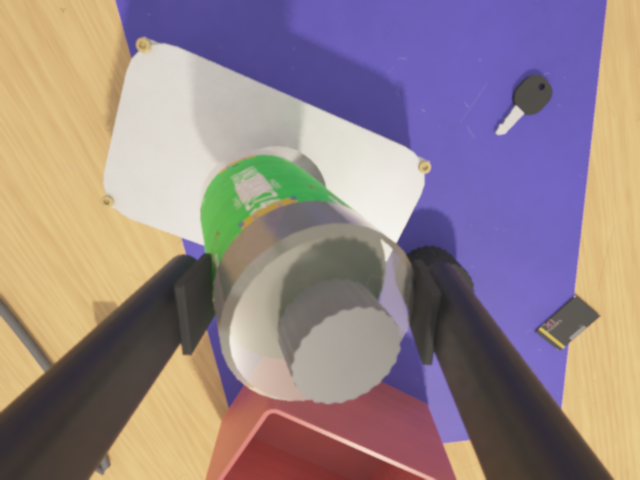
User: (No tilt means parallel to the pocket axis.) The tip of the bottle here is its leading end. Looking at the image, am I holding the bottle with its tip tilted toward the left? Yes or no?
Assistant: Yes
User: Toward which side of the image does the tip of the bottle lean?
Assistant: Left
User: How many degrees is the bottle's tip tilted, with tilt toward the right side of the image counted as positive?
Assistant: -17.9°
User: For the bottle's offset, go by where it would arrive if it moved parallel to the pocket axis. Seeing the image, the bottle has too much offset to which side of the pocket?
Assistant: The left
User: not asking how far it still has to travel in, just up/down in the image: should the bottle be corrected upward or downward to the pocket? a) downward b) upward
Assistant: a
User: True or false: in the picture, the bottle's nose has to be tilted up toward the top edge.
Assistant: False
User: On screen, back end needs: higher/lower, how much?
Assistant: Higher, 4.3°
